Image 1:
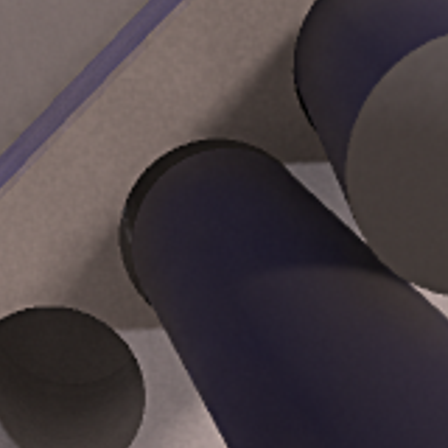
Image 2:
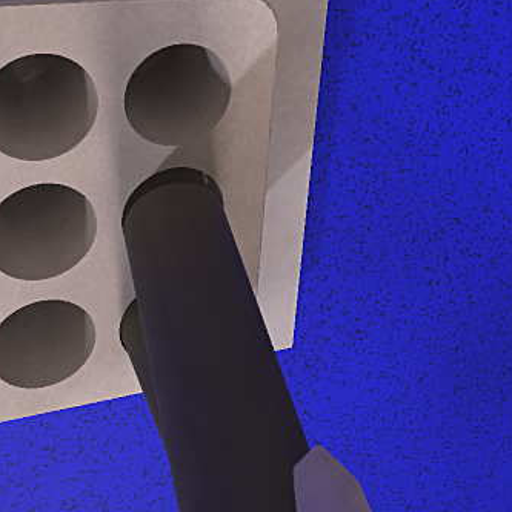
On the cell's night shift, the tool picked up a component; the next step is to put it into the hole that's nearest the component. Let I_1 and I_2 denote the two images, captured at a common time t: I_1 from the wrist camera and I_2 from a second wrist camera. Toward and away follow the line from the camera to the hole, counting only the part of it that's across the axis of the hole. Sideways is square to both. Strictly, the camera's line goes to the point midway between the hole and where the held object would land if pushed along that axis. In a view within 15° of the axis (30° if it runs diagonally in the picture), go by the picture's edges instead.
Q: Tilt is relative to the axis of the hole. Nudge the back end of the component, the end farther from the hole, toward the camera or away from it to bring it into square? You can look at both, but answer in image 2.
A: Toward the camera

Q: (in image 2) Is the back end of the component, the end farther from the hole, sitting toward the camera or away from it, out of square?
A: Away from it

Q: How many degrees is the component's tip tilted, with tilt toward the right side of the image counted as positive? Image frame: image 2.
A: 9°

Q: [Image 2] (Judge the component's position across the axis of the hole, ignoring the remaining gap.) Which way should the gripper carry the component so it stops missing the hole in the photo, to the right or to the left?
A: It should carry it to the right.
